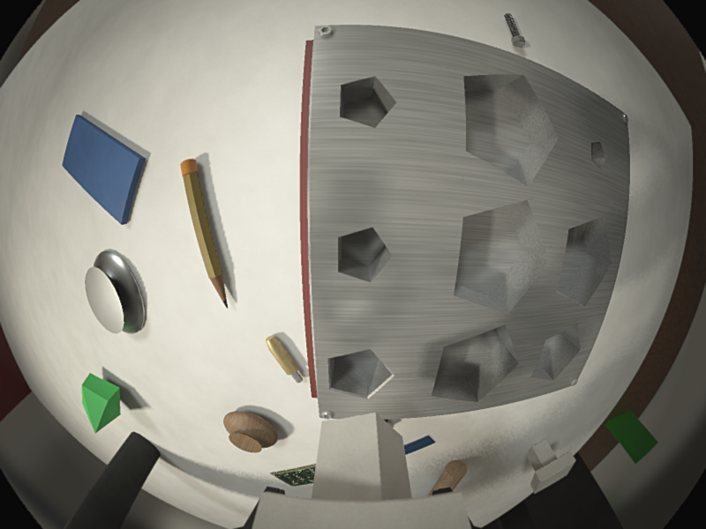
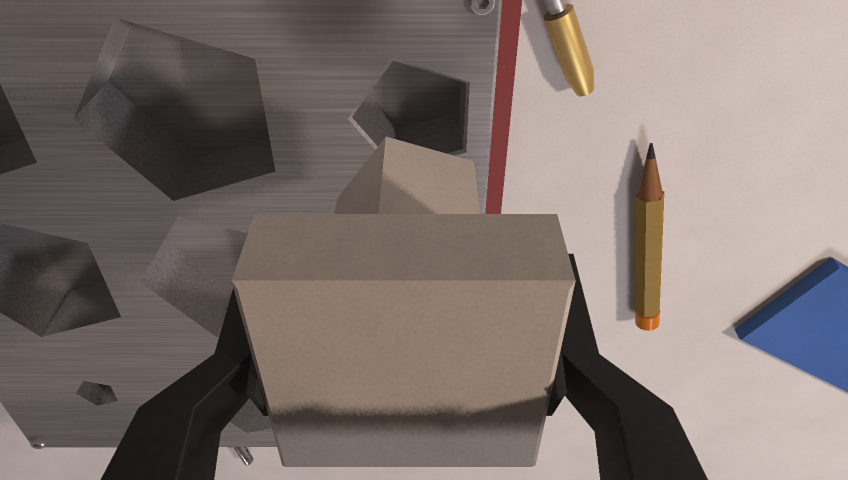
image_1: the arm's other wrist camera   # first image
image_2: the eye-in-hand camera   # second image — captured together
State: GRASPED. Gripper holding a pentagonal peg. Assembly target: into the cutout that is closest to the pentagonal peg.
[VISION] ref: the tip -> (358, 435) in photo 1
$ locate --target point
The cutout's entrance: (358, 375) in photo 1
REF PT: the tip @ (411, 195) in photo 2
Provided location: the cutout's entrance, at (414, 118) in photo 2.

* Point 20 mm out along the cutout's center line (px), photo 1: (358, 401)
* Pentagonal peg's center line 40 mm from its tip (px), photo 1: (359, 519)
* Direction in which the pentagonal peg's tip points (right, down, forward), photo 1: [0.01, -0.28, 0.96]
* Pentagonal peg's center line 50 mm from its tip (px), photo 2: (407, 348)
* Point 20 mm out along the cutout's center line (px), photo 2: (413, 153)
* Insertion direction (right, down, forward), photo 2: [0.00, -0.64, 0.77]
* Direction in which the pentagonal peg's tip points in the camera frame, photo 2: [0.00, -0.64, 0.77]
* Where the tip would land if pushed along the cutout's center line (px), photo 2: (413, 118)
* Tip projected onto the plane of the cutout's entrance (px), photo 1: (358, 376)
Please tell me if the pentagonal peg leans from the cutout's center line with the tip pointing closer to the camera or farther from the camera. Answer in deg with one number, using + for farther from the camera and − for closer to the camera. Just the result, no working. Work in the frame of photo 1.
0.2
